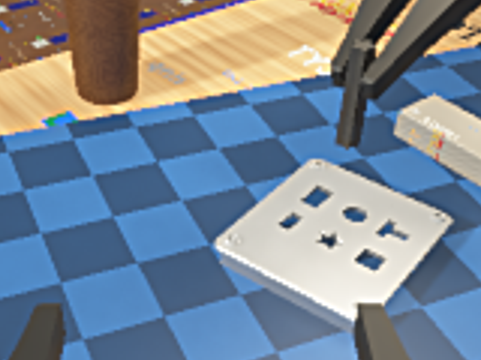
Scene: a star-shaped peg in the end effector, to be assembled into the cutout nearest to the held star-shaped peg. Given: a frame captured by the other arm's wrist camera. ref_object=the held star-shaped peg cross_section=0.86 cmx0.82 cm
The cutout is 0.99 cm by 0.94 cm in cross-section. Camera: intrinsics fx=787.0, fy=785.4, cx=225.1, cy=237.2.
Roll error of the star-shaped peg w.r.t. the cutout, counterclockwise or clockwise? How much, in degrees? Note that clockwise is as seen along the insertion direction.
Hard to tell from this view: somewhere between 6° clockwise and 43° counterclockwise. A closer look or another angle would help.
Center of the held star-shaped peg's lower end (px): (346, 143)
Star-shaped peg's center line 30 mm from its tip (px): (360, 65)
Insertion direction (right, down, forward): [-0.05, 0.75, 0.66]
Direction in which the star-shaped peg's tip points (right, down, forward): [-0.04, 0.75, 0.66]
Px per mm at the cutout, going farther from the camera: 1.7
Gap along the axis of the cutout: 4.46 cm
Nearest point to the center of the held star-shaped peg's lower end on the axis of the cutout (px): (346, 143)
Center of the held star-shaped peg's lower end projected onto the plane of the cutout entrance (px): (329, 240)
